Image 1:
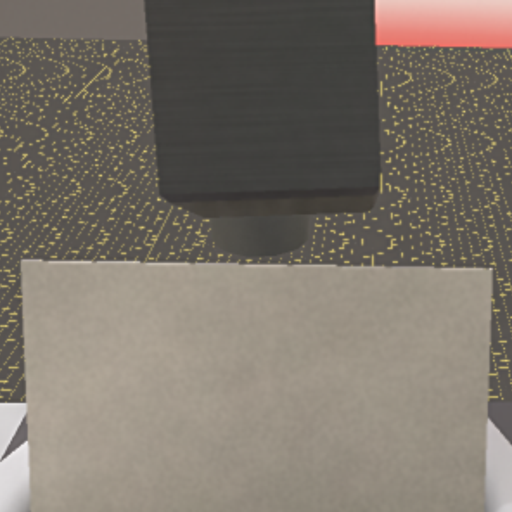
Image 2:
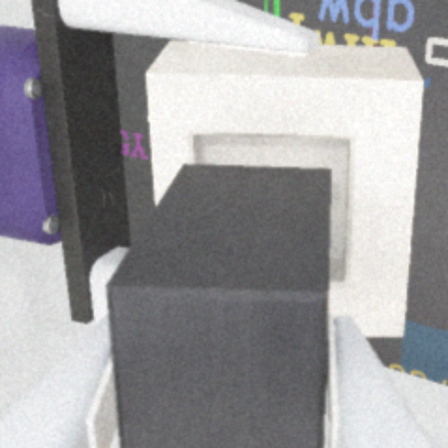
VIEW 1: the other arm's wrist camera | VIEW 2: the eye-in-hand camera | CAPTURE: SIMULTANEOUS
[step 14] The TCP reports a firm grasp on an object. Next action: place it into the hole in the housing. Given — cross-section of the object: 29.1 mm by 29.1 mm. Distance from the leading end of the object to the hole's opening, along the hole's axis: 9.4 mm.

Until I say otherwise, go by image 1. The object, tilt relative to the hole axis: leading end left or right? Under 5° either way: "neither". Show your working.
Leading end at (280, 208)
20 mm back along its center line: (272, 66)
If it were straight, that would be at (280, 67)
The difference has a component of 7.9 px left
At about 6.93 px/mm, that's 7.9 / 6.93 = 1.1 mm
Its back end leans asin(1.1 / 20) = 3° that way, so its leading end points right
So: neither

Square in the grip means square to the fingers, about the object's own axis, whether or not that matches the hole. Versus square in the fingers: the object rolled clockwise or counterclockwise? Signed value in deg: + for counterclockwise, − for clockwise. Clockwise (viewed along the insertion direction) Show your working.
Across its leading end, its midline runs from (188, 211) to (371, 204)
Square in the fingers, that would run from (188, 211) to (371, 204)
So it's rolled about 0°
So: 0

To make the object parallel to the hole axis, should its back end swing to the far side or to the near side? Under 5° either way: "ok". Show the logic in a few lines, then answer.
Leading end at (280, 208)
20 mm back along its center line: (272, 66)
If it were straight, that would be at (280, 67)
The difference has a component of 1.0 px to the near side
At about 1.97 px/mm, that's 1.0 / 1.97 = 0.5 mm
Its back end leans asin(0.5 / 20) = 1° that way, so its leading end points to the far side
So: ok

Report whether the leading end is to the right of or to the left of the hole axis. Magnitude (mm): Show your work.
Leading end at (280, 208), hole at (273, 272)
Gap along the axis ≈ 9.4 mm
Pushed straight in, it lands at (280, 271)
Its miss has a component of 6.5 px right
Scale that way ≈ 6.63 px/mm
Offset = 6.5 / 6.63 = 1.0 mm
So: 1.0 mm right

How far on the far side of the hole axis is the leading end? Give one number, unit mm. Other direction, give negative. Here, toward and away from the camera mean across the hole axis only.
-2.5

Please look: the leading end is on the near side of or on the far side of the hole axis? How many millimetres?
2.5 mm to the near side
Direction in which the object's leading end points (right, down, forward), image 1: [0.04, 0.99, 0.16]
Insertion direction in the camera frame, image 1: [-0.02, 0.99, 0.13]
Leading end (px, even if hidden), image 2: (258, 235)
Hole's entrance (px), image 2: (272, 213)
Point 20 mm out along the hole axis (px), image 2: (268, 250)
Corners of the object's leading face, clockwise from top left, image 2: (189, 167), (326, 171), (323, 298), (194, 294)
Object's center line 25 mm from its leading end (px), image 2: (247, 280)
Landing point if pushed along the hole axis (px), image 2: (260, 218)

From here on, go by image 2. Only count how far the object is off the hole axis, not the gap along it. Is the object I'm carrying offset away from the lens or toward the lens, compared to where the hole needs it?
It's offset away from the lens.

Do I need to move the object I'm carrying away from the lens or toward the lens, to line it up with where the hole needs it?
I need to move it toward the lens.

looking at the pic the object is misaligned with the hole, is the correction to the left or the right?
to the right

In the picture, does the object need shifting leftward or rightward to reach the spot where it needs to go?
It needs shifting rightward.
